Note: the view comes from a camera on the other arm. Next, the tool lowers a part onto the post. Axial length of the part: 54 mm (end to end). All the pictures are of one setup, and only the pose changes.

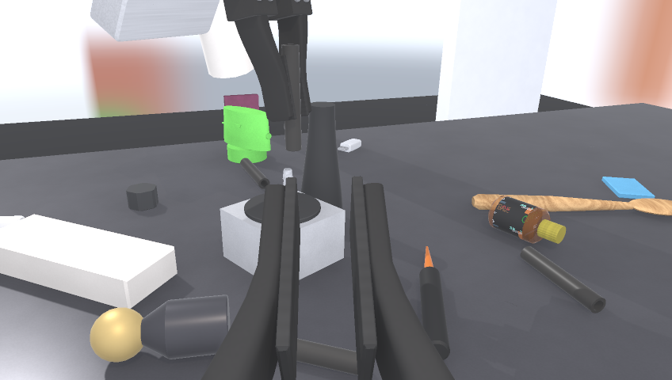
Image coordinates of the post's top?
(287,169)

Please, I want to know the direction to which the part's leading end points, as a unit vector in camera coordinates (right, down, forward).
[0.00, 0.92, 0.39]

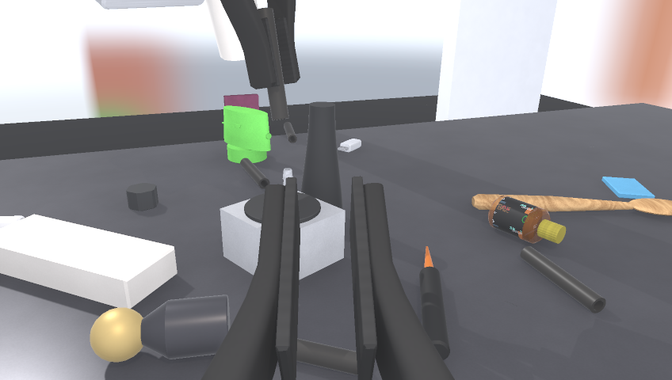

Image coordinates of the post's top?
(287,169)

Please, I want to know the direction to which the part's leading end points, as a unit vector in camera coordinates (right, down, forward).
[0.13, 0.98, 0.13]

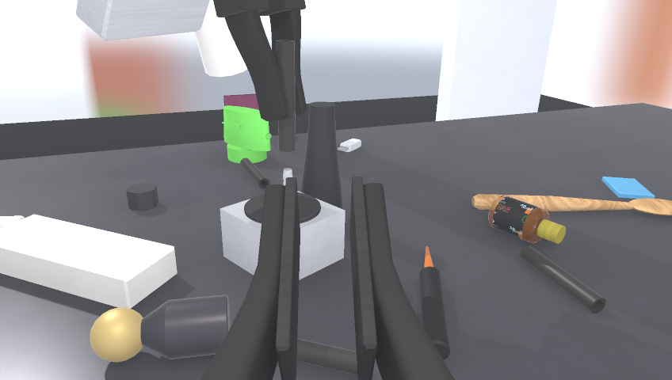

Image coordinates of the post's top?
(287,169)

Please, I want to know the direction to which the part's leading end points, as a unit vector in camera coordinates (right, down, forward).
[-0.02, 0.92, 0.38]

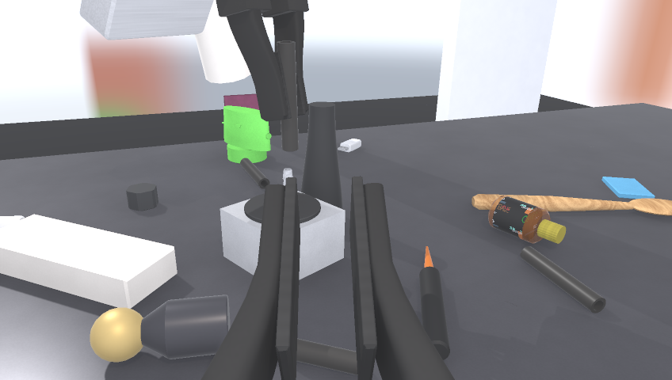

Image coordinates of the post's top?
(287,169)

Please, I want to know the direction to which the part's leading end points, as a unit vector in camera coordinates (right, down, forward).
[0.00, 0.91, 0.42]

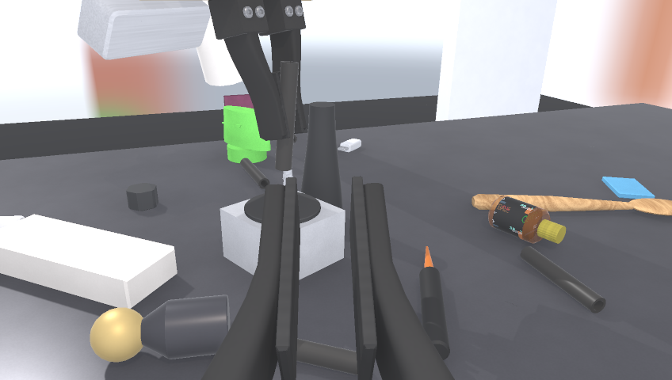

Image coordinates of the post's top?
(287,169)

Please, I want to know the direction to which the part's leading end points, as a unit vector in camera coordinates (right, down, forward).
[-0.10, 0.93, 0.35]

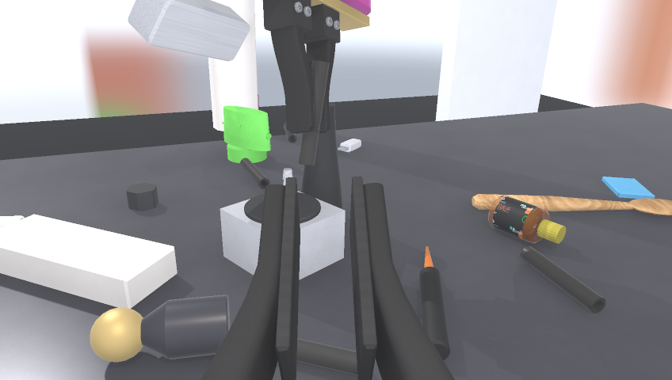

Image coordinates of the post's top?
(287,169)

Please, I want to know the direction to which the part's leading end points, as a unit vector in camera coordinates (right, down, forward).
[-0.15, 0.97, 0.16]

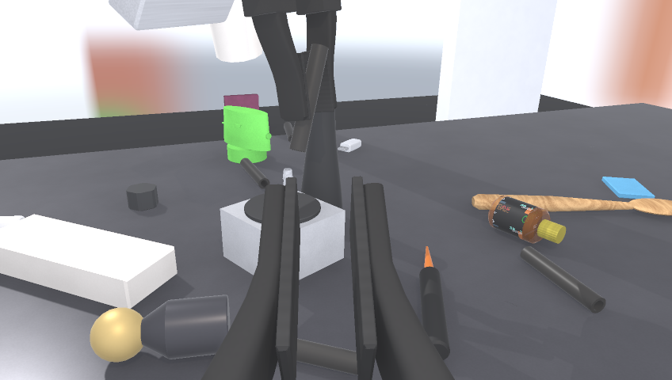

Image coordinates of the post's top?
(287,169)

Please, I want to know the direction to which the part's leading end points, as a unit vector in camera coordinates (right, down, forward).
[-0.22, 0.98, 0.04]

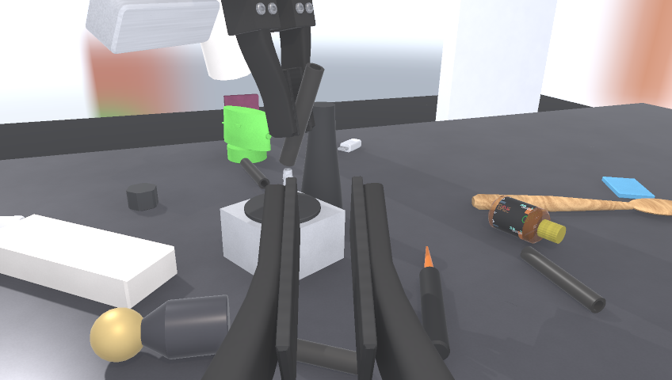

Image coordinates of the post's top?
(287,169)

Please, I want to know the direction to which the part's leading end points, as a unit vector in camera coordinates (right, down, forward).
[-0.30, 0.79, 0.54]
